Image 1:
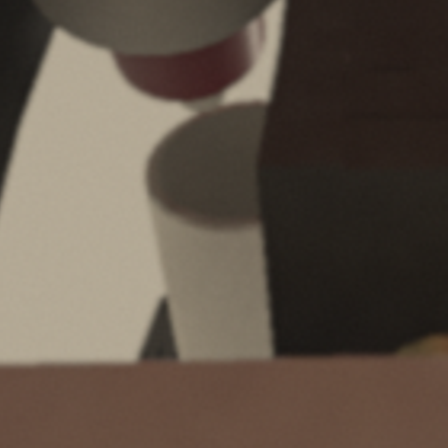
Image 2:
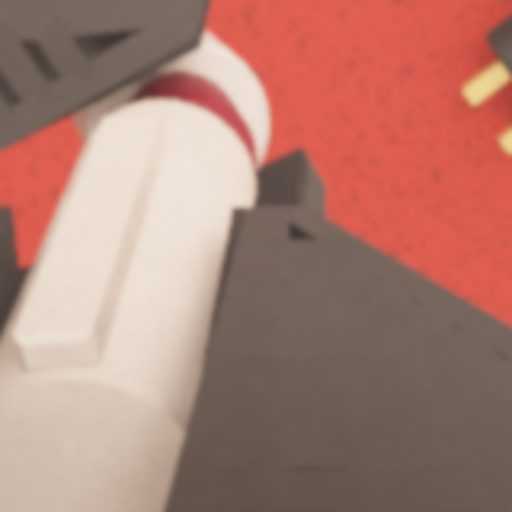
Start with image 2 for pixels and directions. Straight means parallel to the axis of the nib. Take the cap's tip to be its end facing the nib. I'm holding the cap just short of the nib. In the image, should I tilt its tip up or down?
Down
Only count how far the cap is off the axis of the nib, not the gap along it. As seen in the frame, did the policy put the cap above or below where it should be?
Above
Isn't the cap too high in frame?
Yes
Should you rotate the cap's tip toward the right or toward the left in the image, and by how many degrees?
Toward the left, 17°
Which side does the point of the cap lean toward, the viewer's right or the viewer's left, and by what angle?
The viewer's right, 17°
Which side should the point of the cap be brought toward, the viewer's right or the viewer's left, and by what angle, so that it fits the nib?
The viewer's left, 17°
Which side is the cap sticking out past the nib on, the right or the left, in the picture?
left
